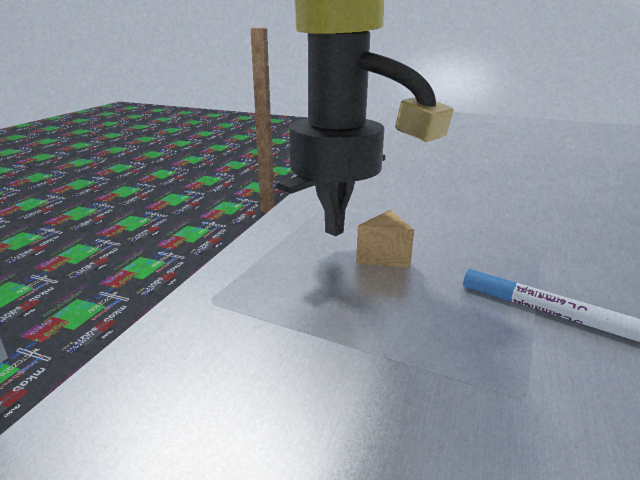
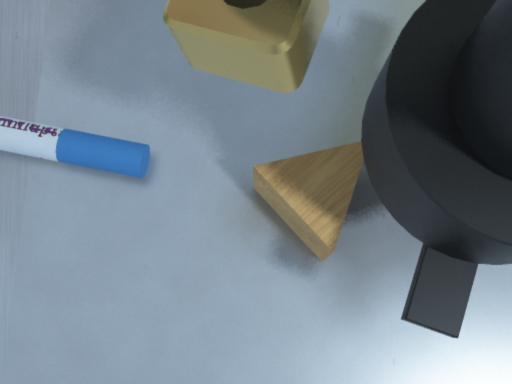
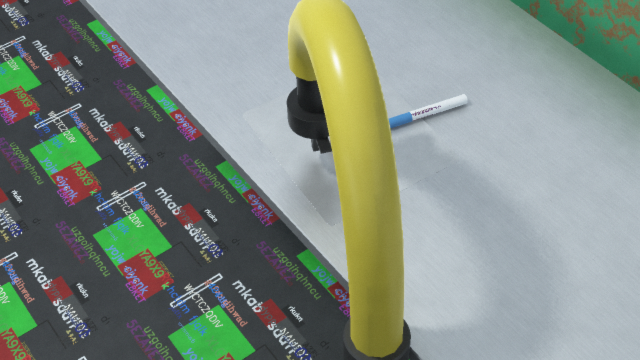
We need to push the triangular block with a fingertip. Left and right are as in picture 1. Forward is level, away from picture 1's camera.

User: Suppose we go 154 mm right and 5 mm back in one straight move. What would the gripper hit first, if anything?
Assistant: The triangular block
